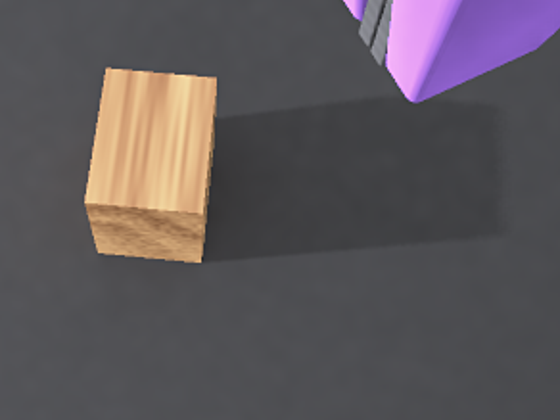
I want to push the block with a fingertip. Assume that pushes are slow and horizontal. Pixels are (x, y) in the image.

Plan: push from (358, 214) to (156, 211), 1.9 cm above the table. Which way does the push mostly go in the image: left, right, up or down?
left

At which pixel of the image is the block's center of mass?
(155, 168)

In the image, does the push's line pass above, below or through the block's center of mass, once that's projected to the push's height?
Below it

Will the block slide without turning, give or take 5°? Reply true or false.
false
